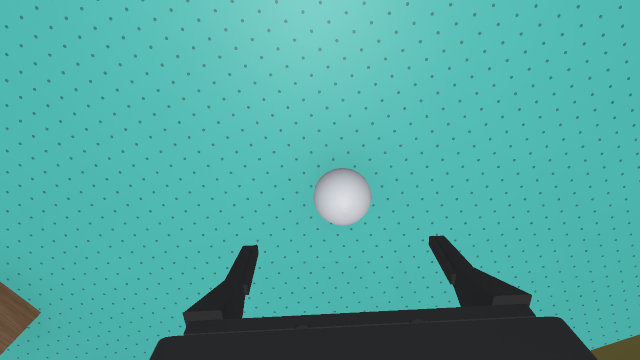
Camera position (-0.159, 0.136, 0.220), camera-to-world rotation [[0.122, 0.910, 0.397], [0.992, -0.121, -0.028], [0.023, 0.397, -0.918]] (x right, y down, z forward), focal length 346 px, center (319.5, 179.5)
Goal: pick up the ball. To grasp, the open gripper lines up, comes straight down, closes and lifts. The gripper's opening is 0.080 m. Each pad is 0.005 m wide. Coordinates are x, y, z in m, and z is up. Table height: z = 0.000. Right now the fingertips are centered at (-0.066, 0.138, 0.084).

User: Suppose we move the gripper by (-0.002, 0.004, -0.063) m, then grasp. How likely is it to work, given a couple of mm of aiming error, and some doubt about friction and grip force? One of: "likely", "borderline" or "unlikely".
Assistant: borderline

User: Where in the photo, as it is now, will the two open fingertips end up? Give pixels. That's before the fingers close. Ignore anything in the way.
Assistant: (278, 188) and (404, 181)

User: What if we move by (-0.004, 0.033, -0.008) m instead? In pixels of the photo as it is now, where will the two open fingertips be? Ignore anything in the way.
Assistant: (325, 224) and (491, 215)

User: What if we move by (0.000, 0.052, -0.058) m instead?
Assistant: (354, 184) and (483, 178)
